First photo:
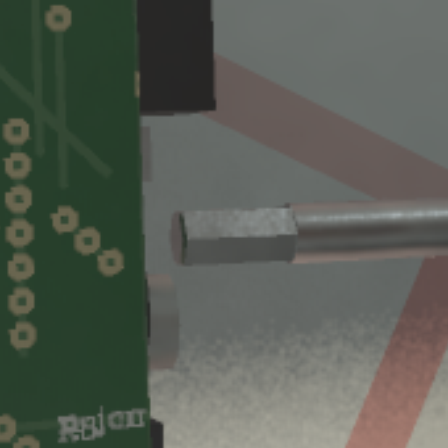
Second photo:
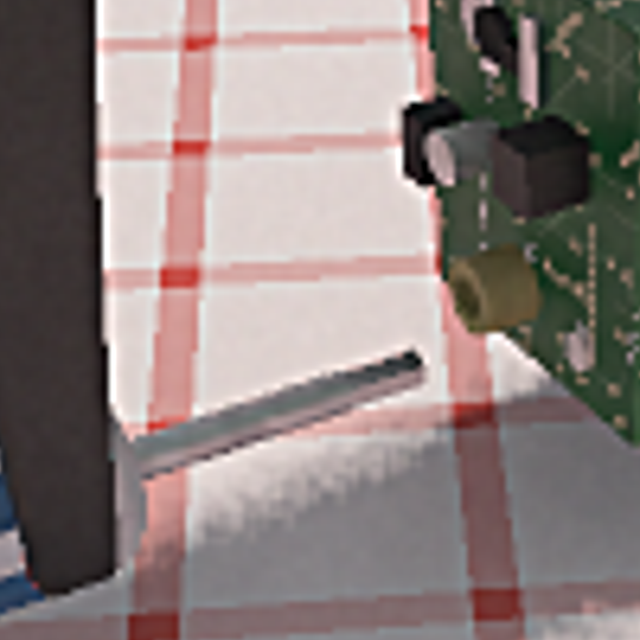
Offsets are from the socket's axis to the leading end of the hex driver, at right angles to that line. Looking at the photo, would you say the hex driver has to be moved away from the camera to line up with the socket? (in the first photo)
No
